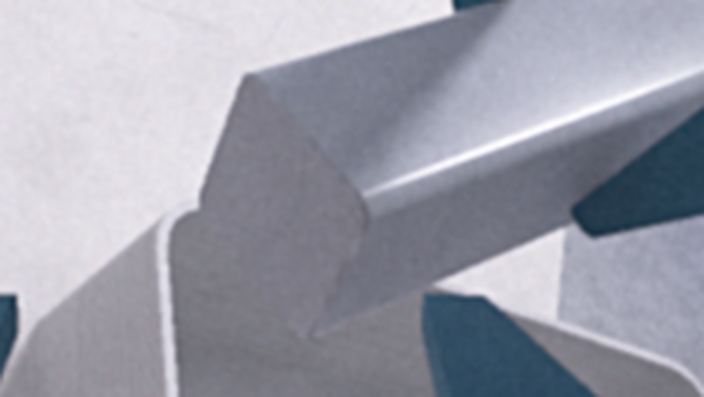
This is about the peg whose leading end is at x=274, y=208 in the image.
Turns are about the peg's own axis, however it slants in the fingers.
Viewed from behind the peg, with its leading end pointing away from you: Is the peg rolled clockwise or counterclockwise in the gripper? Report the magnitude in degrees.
17 degrees clockwise
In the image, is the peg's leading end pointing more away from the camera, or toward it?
toward
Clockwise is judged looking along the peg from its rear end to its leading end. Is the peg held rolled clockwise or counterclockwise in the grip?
clockwise
